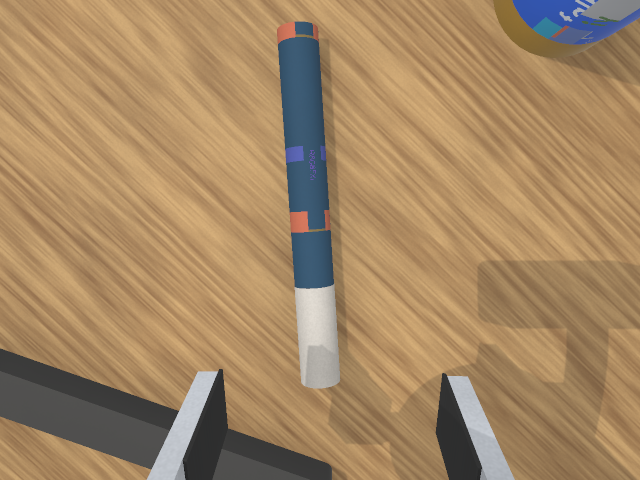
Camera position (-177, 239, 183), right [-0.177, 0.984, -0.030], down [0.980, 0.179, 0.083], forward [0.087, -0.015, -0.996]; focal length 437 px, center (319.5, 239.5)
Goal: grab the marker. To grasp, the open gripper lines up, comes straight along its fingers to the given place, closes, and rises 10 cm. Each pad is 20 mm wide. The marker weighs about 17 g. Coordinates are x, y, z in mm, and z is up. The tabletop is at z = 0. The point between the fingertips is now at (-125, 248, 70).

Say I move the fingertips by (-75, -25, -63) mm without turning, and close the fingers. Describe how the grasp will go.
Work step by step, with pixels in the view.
Open fingertips: (231, 139) and (375, 139)
Their height above the table: 7 mm
Way in: clear.
The fingers overlap it by 11 mm from their tips.
Width at the pads: 16 mm
Once gripped, the pads press on it about 5° from head-on.
Weight: about 17 g
Center of mass: (309, 211)
The pads can hold that.
Answer: It's held firmly, and lifts cleanly.
